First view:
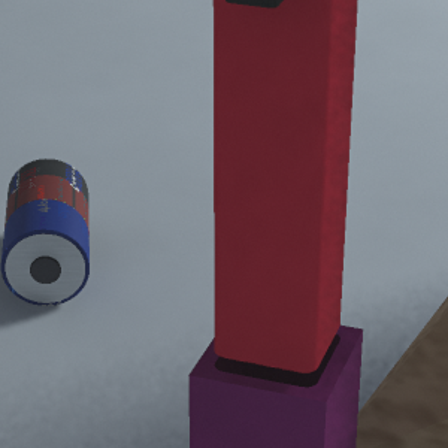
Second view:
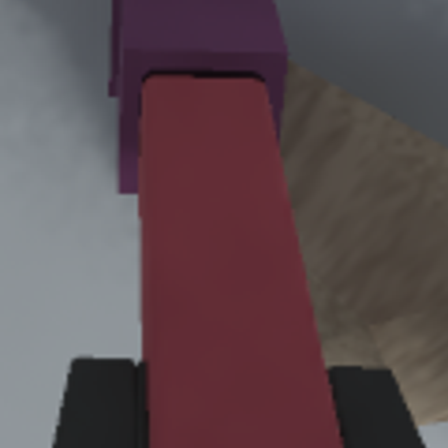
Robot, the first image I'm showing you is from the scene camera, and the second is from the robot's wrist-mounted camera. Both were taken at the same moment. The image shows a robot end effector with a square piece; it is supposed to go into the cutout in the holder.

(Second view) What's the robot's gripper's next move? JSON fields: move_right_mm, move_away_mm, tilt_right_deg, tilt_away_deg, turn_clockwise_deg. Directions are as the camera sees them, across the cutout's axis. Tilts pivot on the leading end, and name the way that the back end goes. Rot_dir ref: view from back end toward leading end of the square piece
{"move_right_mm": 0.0, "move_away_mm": 0.1, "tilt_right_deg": 0, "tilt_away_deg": 0, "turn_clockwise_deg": 0}
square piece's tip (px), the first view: (278, 339)
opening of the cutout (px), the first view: (278, 351)
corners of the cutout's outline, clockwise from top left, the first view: (245, 316), (343, 334), (314, 389), (210, 369)
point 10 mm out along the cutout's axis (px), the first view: (279, 311)
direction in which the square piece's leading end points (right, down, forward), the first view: [-0.03, 0.84, 0.54]
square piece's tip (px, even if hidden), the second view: (201, 132)
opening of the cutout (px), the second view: (200, 126)
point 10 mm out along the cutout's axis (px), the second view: (202, 150)
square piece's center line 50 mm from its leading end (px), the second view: (216, 276)
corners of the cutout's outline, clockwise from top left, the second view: (142, 68), (266, 71), (256, 181), (136, 178)
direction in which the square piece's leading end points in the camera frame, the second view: [0.05, -0.50, 0.86]
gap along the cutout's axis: 3 mm
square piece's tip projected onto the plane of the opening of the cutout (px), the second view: (200, 125)
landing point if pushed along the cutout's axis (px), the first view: (278, 351)
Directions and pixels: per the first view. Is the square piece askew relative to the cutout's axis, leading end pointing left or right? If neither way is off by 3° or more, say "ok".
ok
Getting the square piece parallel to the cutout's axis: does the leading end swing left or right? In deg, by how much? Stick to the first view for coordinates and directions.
0°
